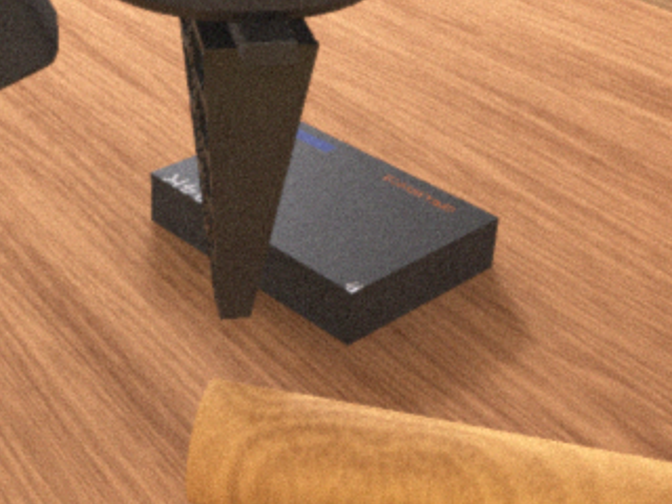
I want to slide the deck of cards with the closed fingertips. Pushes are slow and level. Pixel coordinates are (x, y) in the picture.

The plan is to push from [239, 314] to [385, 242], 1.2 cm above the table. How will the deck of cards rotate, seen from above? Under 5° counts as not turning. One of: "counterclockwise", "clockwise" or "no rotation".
counterclockwise
